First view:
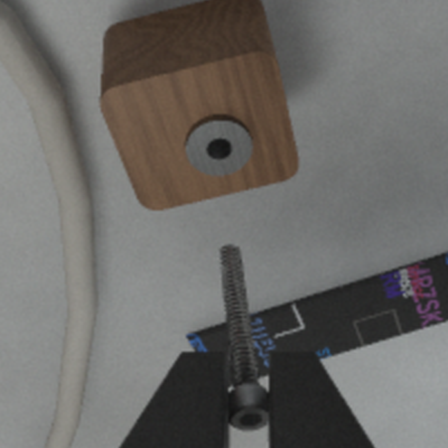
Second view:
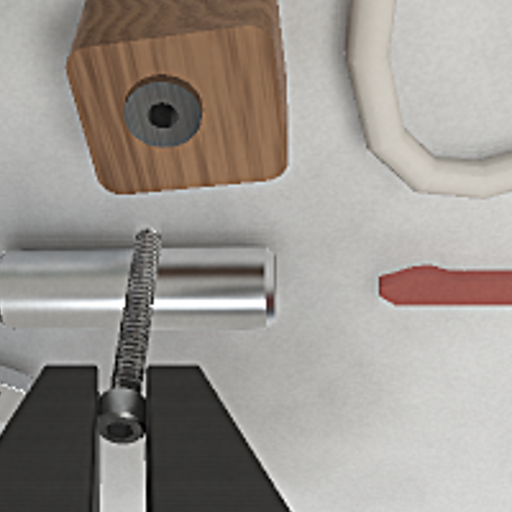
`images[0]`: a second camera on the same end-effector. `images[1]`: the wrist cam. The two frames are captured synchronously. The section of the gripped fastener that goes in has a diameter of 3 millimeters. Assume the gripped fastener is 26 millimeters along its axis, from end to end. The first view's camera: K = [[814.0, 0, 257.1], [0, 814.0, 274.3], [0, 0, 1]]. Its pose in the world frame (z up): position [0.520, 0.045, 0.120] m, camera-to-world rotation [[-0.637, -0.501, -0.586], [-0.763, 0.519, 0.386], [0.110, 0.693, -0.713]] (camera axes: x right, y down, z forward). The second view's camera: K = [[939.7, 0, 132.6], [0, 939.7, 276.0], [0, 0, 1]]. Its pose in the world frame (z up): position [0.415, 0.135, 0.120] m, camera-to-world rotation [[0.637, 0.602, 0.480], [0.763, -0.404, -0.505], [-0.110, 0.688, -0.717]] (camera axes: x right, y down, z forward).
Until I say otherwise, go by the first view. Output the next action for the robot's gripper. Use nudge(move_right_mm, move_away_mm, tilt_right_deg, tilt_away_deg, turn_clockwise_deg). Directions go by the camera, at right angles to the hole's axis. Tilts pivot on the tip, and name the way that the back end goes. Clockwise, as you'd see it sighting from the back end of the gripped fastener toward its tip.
nudge(0.5, 0.4, 0, 0, 0)
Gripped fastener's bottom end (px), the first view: (229, 252)
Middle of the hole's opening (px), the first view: (219, 149)
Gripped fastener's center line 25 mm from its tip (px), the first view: (249, 410)
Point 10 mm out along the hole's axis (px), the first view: (224, 190)
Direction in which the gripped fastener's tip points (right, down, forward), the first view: [-0.11, -0.69, 0.71]
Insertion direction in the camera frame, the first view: [-0.11, -0.69, 0.71]
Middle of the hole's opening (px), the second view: (162, 115)
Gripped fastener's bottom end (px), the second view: (148, 237)
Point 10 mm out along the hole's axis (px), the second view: (155, 163)
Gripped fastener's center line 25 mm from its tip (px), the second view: (121, 420)
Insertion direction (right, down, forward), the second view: [0.11, -0.69, 0.72]
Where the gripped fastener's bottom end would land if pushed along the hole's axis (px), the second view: (166, 118)
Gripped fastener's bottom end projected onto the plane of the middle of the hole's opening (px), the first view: (216, 147)
